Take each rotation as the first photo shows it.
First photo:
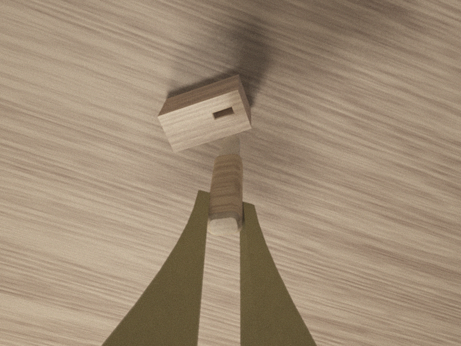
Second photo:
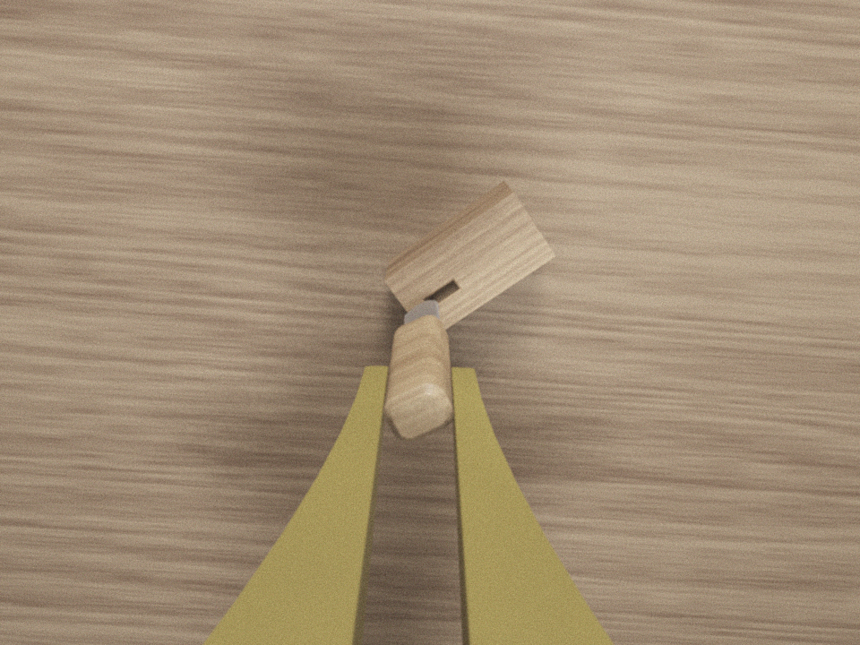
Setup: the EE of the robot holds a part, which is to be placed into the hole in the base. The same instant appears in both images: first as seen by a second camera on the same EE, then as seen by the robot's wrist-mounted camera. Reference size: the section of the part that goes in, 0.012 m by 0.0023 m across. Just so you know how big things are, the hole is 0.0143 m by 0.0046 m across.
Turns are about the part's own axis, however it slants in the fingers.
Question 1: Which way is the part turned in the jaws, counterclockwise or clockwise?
counterclockwise

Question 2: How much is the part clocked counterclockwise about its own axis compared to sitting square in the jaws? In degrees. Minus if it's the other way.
27
